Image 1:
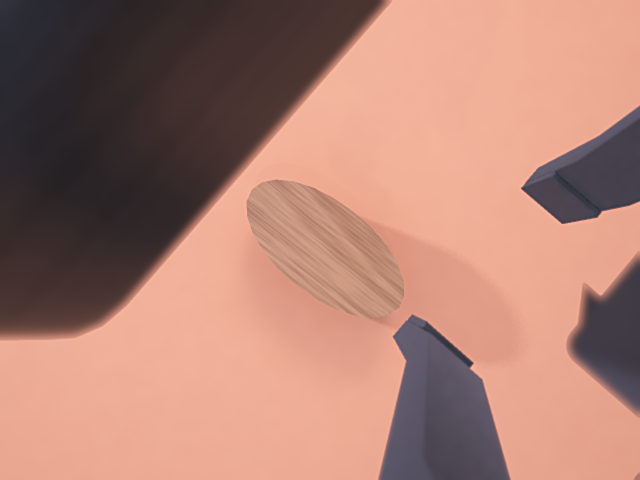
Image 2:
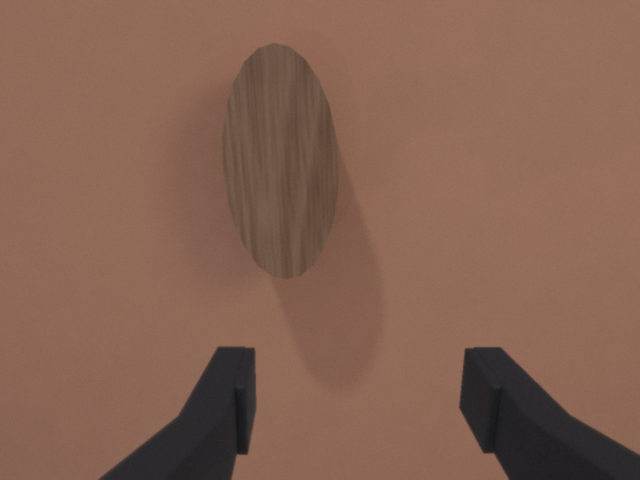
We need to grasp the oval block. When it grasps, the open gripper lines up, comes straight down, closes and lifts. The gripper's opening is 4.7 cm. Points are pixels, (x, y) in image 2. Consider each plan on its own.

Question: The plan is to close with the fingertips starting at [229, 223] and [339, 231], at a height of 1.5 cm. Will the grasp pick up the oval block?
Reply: Yes.

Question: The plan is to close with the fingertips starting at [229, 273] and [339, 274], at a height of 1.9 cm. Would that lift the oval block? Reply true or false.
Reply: false

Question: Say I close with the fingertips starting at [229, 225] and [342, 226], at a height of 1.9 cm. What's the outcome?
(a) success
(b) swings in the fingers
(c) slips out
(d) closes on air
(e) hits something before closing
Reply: a
